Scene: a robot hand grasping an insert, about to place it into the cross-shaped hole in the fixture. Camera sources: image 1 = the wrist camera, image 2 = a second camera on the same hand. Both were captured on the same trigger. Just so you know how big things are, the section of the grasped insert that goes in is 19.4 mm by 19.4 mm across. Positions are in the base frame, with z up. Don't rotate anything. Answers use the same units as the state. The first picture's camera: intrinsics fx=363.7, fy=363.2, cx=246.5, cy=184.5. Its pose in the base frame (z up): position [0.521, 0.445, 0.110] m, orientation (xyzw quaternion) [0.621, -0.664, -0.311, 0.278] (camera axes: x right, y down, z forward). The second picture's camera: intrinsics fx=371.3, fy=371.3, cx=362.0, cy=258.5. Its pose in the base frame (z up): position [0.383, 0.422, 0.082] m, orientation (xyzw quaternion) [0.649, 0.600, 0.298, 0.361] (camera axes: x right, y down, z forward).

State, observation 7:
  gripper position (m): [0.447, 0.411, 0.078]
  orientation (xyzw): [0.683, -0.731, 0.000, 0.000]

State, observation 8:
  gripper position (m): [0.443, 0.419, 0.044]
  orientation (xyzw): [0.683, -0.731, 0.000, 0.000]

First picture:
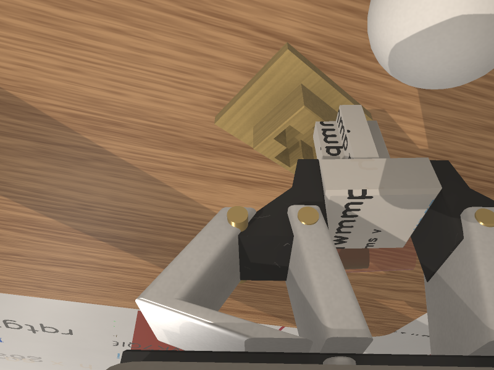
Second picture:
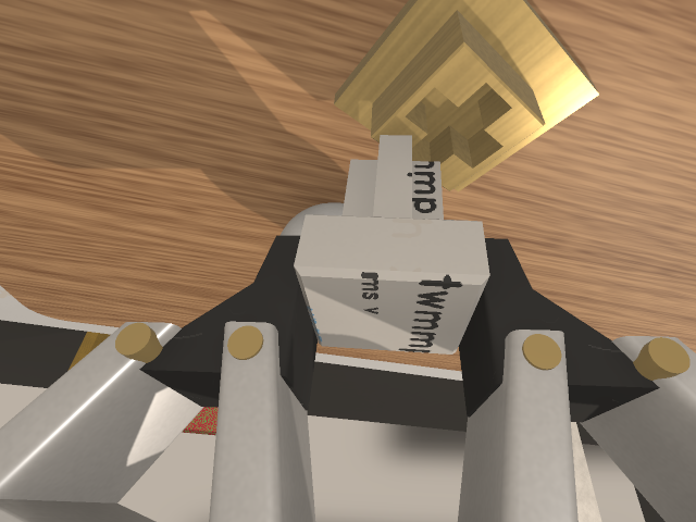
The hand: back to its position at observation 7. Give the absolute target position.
[0.447, 0.411, 0.078]
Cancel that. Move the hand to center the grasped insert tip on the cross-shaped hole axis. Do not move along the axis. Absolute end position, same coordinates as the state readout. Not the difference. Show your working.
Now at [0.443, 0.419, 0.044]
Move by [-0.009, 0.013, 0.000]
x: 0.443 - 0.009 = 0.434
y: 0.419 + 0.013 = 0.432
z: 0.044 + 0.000 = 0.044
Answer: [0.434, 0.432, 0.044]
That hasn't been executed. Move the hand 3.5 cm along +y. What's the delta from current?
[0.000, 0.035, 0.000]
